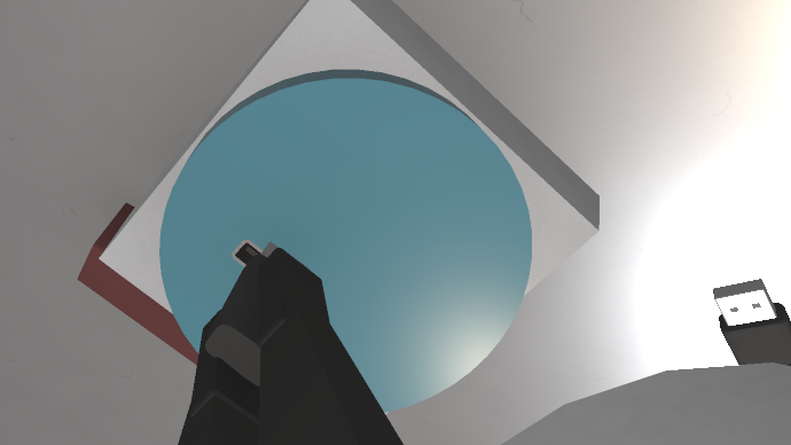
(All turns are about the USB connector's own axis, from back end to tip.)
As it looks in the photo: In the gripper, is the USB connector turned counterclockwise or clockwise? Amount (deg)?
Counterclockwise, 6°
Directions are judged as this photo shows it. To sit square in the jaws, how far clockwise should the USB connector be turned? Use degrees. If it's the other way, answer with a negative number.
6
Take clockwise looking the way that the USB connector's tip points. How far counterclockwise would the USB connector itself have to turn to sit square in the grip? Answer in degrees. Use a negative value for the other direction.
-6
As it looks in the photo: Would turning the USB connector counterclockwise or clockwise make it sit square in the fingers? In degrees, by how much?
Clockwise, 6°
